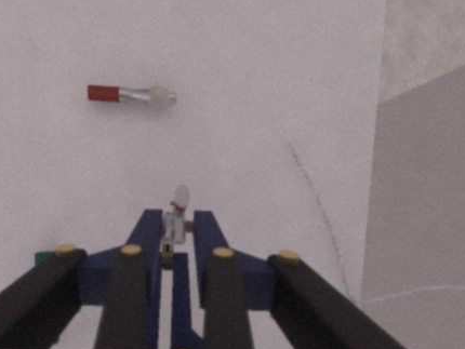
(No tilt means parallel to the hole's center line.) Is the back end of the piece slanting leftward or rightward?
It slants rightward.
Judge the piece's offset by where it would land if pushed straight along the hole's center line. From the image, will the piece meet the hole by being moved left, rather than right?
Yes
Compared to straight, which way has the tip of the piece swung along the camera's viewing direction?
Away from the camera
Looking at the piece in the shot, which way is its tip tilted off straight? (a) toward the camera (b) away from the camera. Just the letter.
b
